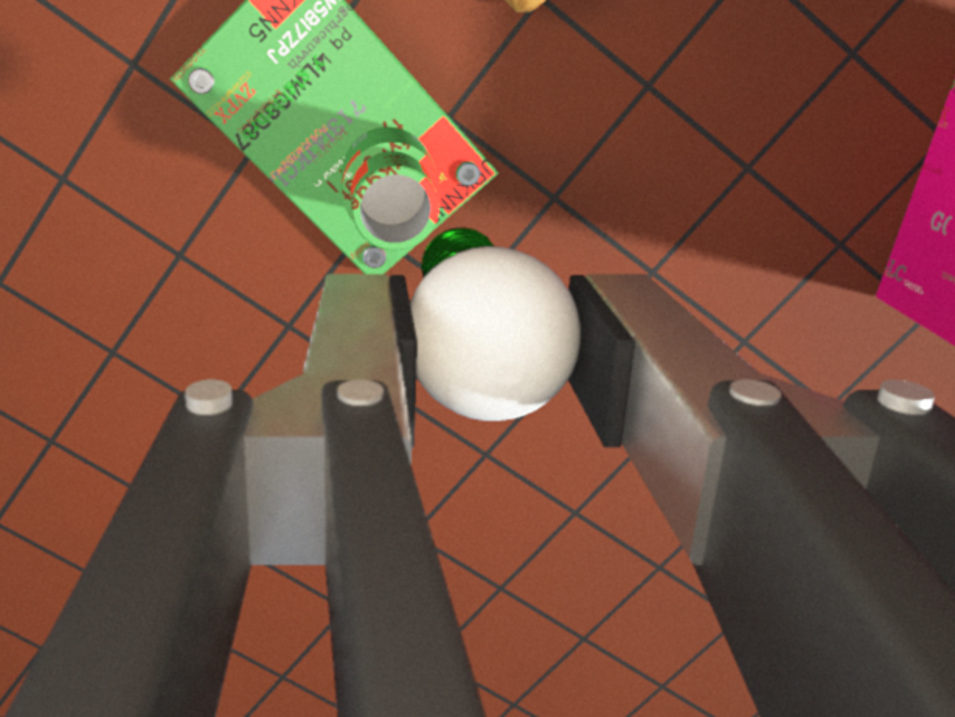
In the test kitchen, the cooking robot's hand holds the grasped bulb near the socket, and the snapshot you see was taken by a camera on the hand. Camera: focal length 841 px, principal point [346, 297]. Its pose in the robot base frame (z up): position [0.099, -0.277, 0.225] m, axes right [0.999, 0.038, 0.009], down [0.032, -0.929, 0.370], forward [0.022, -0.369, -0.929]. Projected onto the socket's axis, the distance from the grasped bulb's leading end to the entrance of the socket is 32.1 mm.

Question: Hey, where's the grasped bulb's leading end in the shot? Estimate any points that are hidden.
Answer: [458, 262]
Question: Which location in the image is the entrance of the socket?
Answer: [395, 209]
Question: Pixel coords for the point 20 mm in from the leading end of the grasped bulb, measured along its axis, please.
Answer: [478, 307]
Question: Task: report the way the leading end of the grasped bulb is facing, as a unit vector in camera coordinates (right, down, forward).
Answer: [-0.03, -0.38, 0.92]
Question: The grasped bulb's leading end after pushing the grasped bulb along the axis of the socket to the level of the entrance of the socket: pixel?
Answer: [438, 212]
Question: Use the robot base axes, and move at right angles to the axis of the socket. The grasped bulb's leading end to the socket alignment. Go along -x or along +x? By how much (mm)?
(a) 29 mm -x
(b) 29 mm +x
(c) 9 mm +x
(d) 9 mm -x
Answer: d
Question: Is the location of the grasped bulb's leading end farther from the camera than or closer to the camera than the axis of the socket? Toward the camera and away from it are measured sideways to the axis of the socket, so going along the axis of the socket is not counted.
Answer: farther
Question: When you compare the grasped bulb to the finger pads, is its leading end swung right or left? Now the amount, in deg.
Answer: 2° left
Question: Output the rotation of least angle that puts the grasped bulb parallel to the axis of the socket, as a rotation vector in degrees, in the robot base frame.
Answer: [-1, -2, 0]
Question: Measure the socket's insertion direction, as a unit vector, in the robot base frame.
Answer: [0.00, 0.00, -1.00]
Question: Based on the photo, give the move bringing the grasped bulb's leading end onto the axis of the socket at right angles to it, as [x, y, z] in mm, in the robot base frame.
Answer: [-9.2, 0.4, 0.0]
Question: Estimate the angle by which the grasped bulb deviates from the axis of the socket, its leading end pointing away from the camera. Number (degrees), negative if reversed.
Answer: -1
